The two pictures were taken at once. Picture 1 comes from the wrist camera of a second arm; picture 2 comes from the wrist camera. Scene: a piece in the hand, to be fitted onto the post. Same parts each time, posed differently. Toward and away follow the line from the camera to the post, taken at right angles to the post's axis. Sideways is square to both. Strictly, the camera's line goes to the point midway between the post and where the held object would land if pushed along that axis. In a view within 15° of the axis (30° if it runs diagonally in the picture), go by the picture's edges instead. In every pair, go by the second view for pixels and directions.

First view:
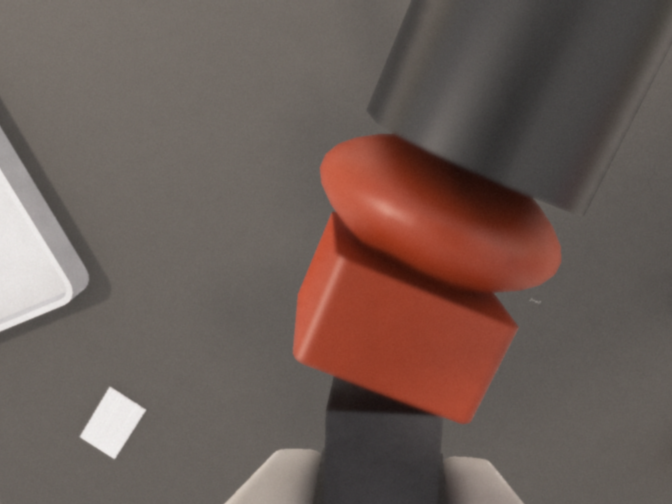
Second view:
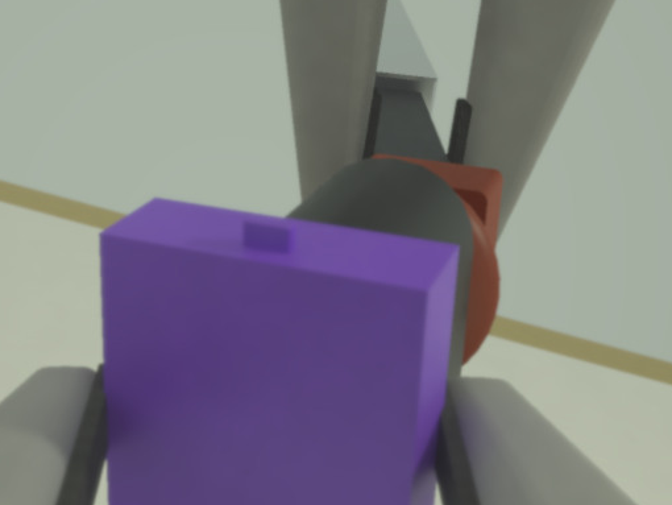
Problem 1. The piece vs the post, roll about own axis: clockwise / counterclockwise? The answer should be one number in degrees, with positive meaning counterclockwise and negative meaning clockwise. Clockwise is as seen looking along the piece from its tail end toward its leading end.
6
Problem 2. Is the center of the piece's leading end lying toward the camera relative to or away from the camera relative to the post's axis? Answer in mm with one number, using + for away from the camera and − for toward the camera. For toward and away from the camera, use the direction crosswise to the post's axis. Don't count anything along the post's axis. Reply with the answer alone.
-2.5
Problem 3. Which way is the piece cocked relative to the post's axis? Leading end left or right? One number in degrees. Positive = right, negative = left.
19
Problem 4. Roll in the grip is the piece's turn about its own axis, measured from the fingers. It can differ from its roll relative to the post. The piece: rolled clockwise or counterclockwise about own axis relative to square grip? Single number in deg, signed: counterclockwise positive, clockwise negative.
0
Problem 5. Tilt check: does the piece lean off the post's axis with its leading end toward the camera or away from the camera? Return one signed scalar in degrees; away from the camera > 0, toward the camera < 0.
9
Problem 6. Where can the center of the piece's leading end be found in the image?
(429, 239)
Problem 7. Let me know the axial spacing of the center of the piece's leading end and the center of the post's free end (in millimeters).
4.4 mm

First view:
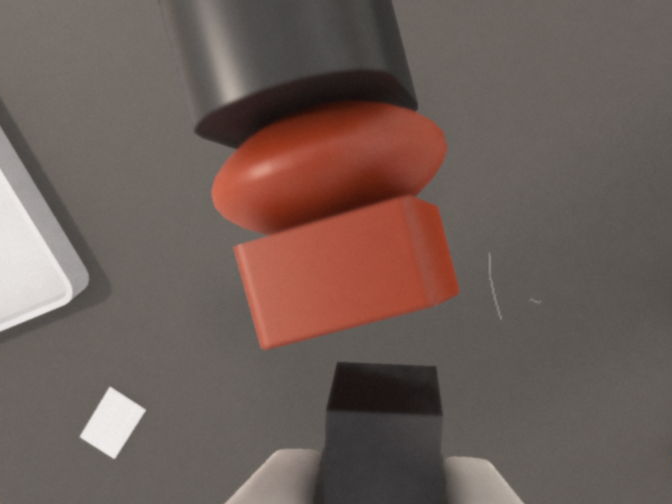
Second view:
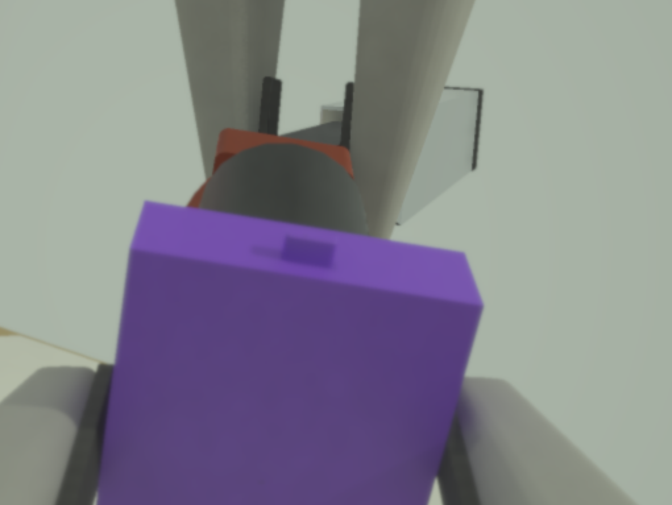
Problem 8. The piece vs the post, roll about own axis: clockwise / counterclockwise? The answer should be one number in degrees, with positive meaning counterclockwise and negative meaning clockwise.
-9
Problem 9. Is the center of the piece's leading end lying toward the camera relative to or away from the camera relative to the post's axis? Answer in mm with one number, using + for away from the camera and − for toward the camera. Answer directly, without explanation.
-1.6
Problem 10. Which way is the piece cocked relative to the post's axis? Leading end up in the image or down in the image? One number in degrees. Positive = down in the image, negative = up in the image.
-19
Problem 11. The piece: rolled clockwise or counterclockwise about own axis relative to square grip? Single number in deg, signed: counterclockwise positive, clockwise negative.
-9
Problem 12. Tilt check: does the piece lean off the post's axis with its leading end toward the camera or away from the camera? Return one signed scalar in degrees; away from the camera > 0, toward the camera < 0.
10
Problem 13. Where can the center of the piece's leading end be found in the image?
(271, 212)
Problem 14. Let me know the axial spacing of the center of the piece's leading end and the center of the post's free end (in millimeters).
6.9 mm

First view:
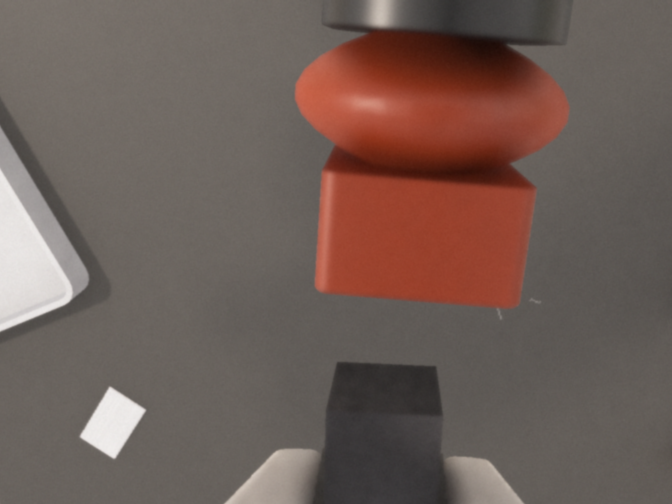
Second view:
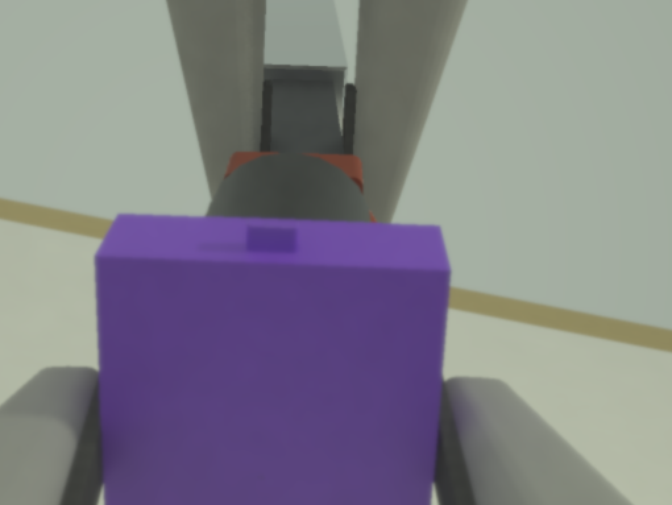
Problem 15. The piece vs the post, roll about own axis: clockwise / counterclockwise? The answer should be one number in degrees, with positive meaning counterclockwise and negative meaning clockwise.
1
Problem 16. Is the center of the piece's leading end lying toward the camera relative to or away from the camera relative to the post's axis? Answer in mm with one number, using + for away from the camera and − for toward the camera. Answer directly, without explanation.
-4.5
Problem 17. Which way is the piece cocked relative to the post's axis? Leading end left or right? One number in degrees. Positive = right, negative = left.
2
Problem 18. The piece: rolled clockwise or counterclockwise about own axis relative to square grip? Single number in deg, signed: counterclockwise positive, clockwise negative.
0
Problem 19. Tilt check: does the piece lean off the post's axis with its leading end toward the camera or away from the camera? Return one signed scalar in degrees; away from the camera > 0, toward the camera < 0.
3
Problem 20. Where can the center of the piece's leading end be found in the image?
(293, 229)
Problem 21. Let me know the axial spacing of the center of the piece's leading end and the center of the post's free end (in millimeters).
12.8 mm

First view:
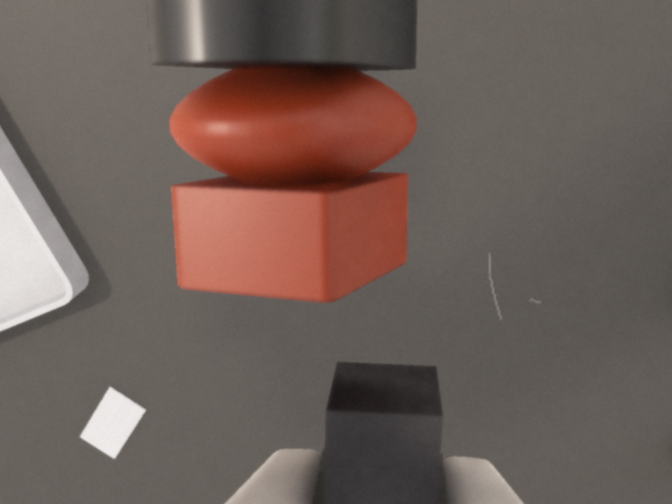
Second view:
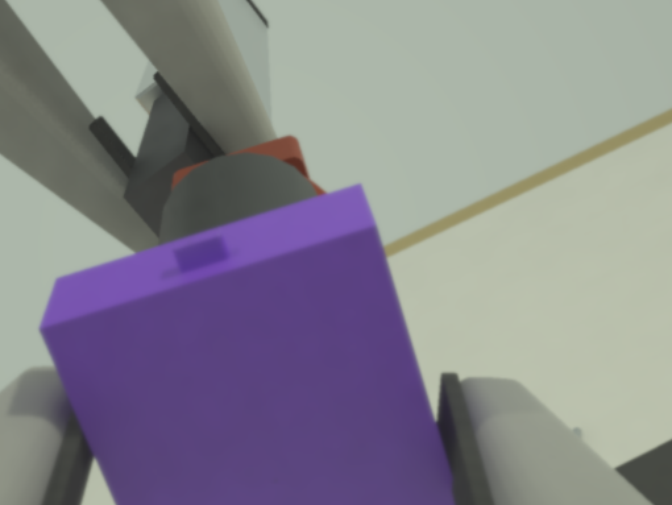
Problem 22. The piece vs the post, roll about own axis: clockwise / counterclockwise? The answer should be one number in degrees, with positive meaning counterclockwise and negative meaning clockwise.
-20
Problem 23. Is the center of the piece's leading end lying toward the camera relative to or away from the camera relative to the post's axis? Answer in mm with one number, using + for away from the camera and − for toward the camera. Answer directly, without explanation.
-3.3
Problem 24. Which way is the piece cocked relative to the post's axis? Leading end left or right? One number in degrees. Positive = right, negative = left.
-2
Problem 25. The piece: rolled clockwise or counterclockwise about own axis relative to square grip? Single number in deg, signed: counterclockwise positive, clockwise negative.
19
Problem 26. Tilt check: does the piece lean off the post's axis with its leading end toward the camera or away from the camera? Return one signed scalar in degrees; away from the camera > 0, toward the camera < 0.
1
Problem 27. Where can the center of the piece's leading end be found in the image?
(257, 225)
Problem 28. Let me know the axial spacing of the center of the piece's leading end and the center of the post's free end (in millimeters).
10.2 mm

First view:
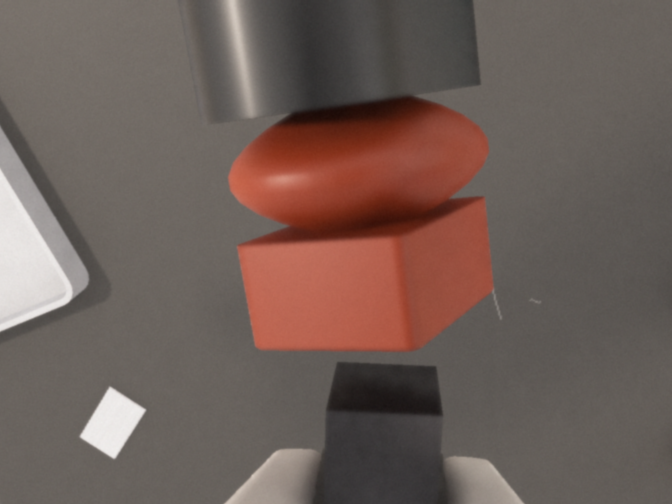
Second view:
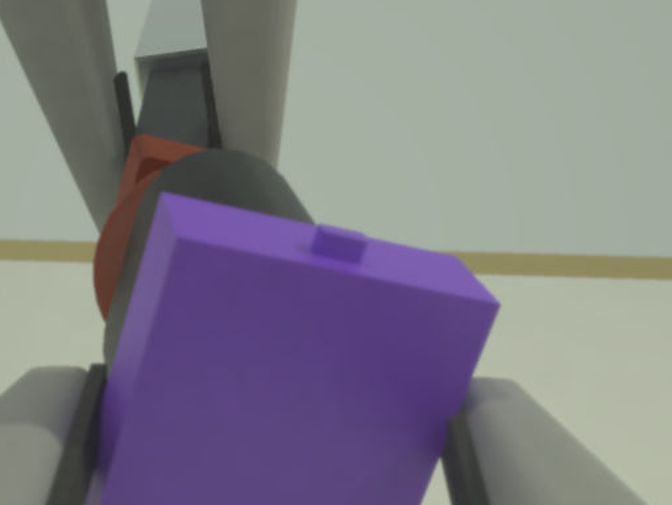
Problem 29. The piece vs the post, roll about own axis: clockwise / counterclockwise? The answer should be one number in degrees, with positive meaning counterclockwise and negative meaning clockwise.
-24
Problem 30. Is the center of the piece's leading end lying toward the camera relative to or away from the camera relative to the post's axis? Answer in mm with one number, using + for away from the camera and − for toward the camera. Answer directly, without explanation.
-1.8
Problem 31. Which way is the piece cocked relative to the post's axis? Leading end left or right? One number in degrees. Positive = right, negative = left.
-10
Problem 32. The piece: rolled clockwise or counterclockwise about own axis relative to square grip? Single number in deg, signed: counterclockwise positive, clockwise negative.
-16
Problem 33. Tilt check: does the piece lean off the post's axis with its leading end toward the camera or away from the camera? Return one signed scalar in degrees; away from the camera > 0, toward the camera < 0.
2
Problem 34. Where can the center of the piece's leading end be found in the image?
(176, 221)
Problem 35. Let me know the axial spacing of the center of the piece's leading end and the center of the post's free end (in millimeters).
7.5 mm

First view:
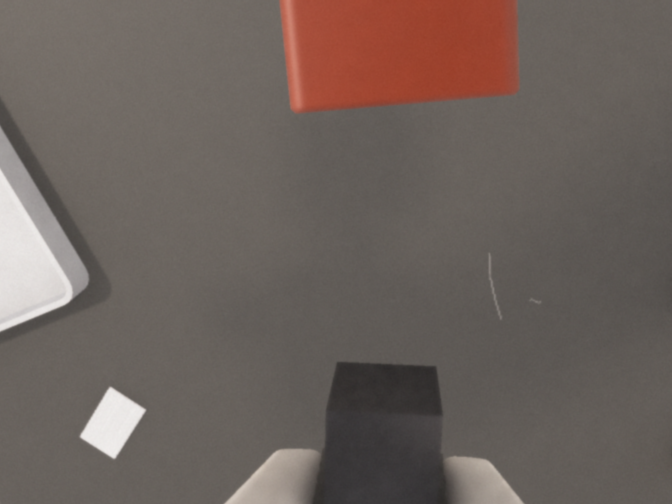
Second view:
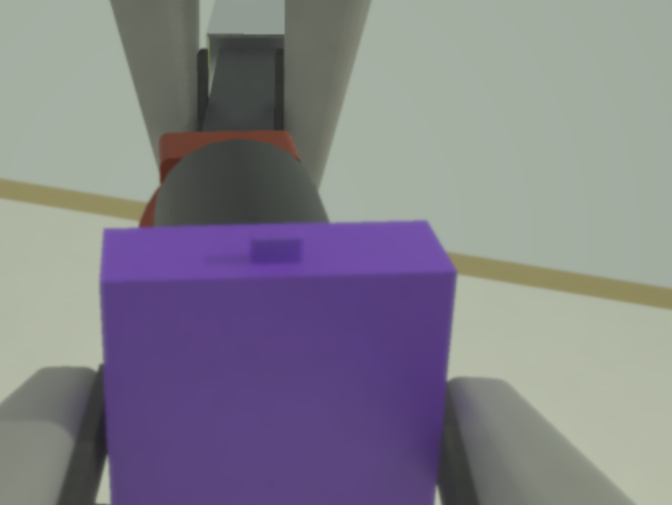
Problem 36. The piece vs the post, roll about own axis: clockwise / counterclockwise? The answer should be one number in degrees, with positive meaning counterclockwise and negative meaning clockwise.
-1
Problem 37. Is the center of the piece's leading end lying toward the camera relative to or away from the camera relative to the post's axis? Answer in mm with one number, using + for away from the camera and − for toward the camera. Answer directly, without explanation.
-6.8
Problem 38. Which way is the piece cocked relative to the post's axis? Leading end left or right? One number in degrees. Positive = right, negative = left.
-7
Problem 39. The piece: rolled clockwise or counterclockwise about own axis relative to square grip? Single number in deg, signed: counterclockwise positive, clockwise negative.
0
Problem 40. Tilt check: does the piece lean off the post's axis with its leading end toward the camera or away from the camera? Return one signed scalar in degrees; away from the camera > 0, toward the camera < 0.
1
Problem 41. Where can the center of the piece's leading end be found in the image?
(225, 207)
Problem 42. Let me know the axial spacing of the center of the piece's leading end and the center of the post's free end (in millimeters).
27.4 mm
